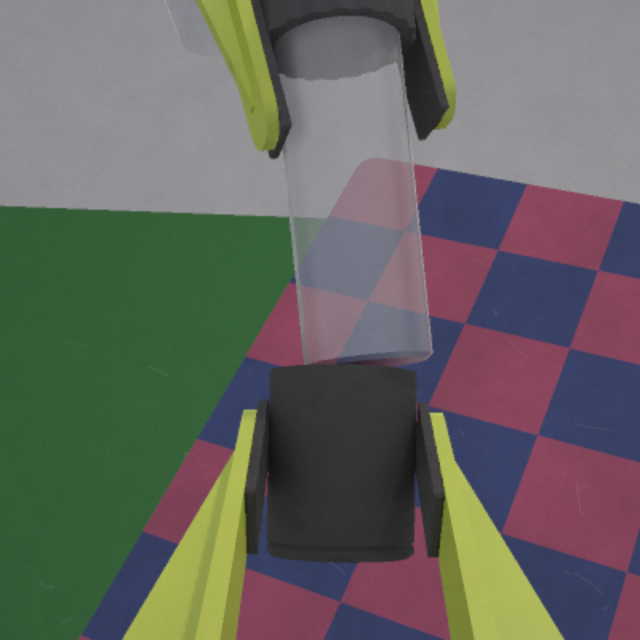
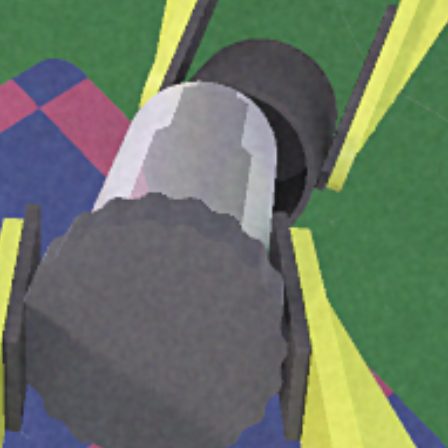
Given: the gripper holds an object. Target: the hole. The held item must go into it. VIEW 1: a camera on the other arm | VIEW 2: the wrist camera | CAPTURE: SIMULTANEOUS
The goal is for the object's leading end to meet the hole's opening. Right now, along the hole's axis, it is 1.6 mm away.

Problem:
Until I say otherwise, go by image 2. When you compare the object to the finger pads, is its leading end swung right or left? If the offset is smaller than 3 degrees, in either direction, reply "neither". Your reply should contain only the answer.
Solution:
right
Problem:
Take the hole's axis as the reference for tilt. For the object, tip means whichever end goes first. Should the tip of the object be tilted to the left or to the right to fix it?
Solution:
The tip should be tilted to the right.
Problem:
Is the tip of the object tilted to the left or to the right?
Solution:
The tip is tilted to the left.
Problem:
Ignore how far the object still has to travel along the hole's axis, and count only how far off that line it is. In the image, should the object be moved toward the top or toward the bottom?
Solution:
Bottom
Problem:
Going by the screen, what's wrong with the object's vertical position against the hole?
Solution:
It's high
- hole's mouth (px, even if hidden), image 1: (343, 372)
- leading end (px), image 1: (368, 365)
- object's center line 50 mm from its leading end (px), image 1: (344, 125)
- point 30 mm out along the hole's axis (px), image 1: (345, 229)
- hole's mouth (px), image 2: (227, 168)
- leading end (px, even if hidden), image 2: (200, 153)
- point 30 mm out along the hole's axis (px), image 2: (192, 226)
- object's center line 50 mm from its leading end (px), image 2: (171, 264)
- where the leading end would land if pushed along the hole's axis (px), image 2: (202, 151)
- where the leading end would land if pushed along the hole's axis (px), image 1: (368, 372)
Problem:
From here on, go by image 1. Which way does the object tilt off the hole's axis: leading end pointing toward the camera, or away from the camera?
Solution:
away
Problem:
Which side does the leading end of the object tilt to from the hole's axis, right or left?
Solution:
right
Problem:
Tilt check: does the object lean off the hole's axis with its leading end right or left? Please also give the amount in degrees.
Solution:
right, 7 degrees
